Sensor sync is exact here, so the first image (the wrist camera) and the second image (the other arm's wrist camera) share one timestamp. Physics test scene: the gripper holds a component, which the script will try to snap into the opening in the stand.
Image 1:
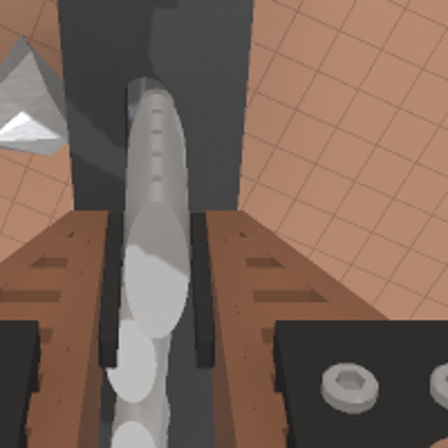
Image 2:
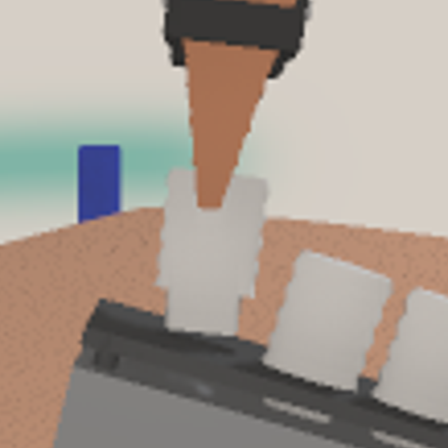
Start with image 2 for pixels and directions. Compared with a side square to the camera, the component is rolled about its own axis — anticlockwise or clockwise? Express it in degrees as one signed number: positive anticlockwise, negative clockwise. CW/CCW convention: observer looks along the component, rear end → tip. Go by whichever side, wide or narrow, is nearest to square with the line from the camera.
1
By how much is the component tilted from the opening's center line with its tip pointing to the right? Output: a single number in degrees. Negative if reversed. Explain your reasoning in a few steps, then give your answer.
Tip at x=200, y=330
20 mm back along its center line: x=212, y=233
If it were straight, that would be at x=229, y=237
The difference has a component of 17.5 px to the left
At about 5.01 px/mm, that's 17.5 / 5.01 = 3.5 mm
Its rear end leans asin(3.5 / 20) = 10° that way, so its tip points to the right
Final answer: 10
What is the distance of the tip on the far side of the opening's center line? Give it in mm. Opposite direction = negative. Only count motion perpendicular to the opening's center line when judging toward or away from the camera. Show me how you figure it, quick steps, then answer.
Image 2: tip at x=200, y=330, opening at x=197, y=342
Image 1: tip at x=156, y=133, opening at x=146, y=125
Let g be the gap along the axis, d the offset away from image 2's camera, and s the offset to the right in image 2
s ≈ -0.2 mm
In image 2 it looks 2.4 mm out along the axis: 0.97 g + 0.25 d = 2.4
In image 1 it looks 1.6 mm across the axis (right is positive): 1.0 d + 0.09 s = 1.6
Solving: g = 2.1 mm, d = 1.6 mm
Final answer: 1.6
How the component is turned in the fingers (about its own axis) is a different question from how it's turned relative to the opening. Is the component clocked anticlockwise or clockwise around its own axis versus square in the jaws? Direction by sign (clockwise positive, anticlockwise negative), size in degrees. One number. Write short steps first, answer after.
Across its tip, its midline runs from x=165, y=326 to x=234, y=334
Square in the fingers, that would run from x=165, y=326 to x=234, y=334
So it's rolled about 0°
Final answer: 0
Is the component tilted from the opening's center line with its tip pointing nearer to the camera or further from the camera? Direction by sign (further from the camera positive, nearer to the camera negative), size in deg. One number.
-5
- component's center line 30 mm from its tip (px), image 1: x=156, y=260
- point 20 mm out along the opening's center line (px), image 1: x=130, y=221
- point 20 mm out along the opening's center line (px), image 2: x=226, y=249
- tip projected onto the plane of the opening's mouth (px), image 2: x=197, y=340
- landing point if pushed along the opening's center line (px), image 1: x=158, y=125
